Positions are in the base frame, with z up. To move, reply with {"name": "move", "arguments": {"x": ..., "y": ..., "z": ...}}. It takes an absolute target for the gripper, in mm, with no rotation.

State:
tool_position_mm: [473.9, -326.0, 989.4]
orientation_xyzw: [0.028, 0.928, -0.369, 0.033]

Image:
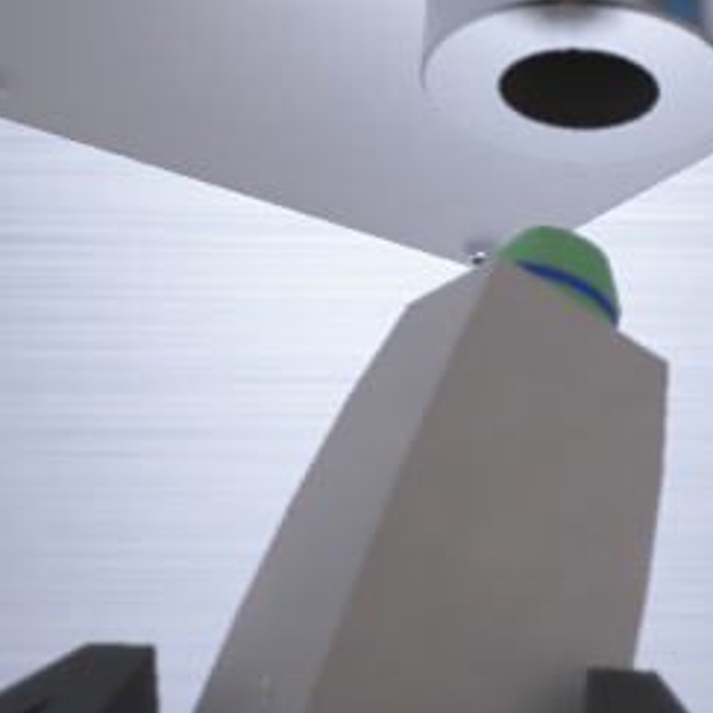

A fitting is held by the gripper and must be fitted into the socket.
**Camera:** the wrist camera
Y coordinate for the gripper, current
-326.0
